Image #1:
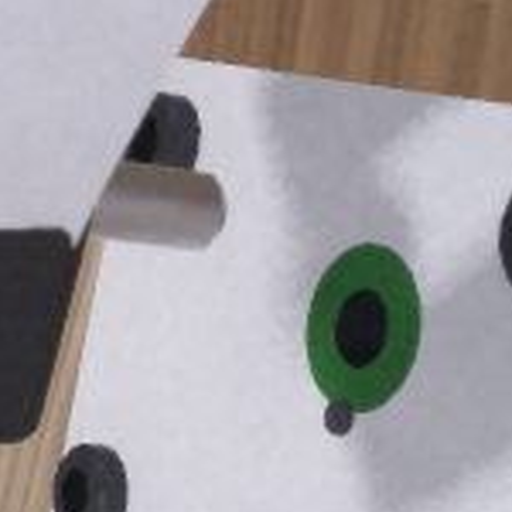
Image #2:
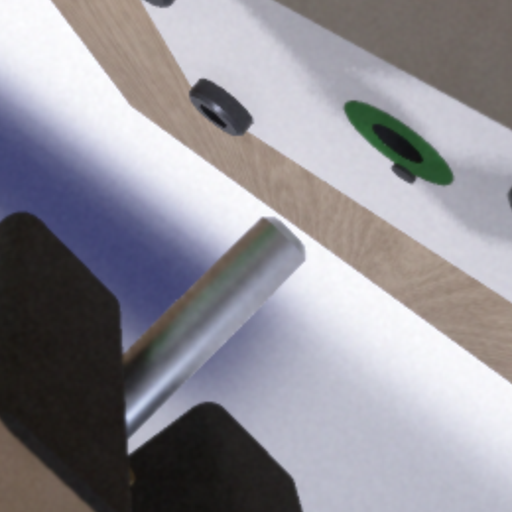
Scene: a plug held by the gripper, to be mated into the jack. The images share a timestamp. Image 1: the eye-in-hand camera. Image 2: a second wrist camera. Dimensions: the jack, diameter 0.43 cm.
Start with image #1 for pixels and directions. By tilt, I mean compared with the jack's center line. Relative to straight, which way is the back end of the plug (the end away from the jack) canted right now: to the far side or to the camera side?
Far side

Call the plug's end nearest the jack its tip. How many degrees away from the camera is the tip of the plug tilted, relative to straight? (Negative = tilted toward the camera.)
-7°

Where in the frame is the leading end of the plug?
(213, 213)

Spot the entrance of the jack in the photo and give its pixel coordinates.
(361, 328)

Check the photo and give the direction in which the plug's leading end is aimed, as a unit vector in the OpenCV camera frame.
[0.96, 0.10, 0.28]

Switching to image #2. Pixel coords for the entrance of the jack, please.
(397, 143)

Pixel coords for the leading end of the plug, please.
(290, 232)

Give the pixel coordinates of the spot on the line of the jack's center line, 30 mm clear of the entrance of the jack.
(126, 490)

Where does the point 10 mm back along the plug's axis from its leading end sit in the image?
(180, 341)

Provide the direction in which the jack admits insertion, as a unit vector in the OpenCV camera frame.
[0.64, -0.74, 0.19]

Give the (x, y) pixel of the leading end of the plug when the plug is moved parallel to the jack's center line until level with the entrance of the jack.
(386, 110)

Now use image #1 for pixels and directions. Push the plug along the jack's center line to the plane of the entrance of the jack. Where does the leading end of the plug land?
(378, 237)

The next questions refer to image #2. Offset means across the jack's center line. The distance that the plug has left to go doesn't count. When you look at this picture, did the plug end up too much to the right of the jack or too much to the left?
left

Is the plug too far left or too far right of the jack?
left

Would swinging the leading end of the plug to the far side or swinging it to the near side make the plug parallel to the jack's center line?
Far side

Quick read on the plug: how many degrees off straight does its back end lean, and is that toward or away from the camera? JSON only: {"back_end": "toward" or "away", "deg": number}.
{"back_end": "away", "deg": 3}
